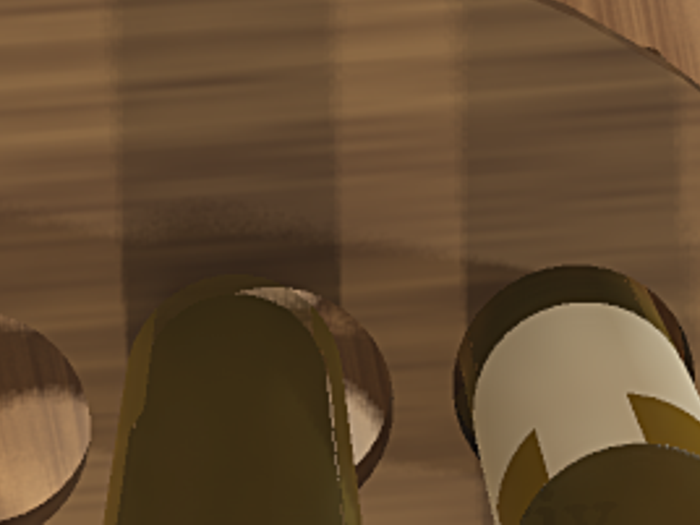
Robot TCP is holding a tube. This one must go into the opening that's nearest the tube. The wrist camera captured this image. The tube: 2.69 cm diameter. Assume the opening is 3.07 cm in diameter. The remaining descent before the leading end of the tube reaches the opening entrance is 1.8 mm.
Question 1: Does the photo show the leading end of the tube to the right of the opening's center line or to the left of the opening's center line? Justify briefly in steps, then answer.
Tip at (234, 379), opening at (272, 407)
Gap along the axis ≈ 1.8 mm
Pushed straight in, it lands at (234, 371)
Its miss has a component of 38.2 px to the left
Scale that way ≈ 7.98 px/mm
Offset = 38.2 / 7.98 = 4.8 mm
So: Left
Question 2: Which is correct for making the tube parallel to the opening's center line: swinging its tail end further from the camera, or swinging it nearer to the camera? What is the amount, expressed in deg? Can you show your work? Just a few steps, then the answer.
If it were straight, the tube would be seen about 30° from end-on
It's seen about 27° from end-on
Its tail end leans 30 - 27 = 3° nearer to the camera, so its tip points further from the camera
So: 3 deg further
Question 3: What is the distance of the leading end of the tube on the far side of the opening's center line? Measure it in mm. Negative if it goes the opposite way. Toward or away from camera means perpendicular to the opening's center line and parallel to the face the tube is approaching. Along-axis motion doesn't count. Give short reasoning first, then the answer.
Tip at (234, 379), opening at (272, 407)
Gap along the axis ≈ 1.8 mm
Pushed straight in, it lands at (234, 371)
Its miss has a component of 35.2 px nearer to the camera
Scale that way ≈ 7.8 px/mm
Offset = 35.2 / 7.8 = 4.5 mm
So: -4.5
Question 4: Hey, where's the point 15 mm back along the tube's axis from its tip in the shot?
(233, 446)
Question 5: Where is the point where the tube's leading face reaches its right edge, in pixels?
(331, 379)
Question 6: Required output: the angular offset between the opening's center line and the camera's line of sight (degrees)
30
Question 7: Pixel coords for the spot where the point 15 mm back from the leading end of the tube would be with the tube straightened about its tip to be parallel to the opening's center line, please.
(230, 452)
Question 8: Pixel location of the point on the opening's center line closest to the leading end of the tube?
(272, 415)
